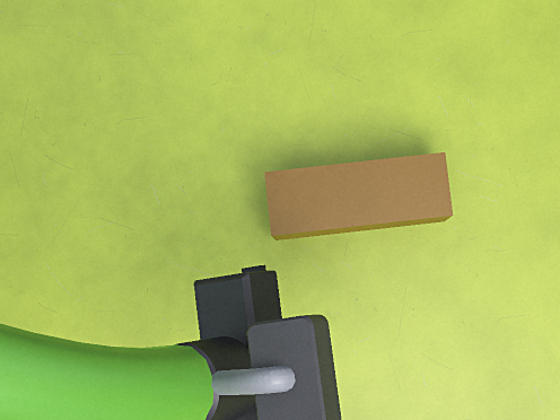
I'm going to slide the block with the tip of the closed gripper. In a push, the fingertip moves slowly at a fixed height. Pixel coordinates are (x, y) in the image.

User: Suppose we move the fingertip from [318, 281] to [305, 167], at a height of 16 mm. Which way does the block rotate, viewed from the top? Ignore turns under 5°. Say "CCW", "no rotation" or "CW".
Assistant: CW
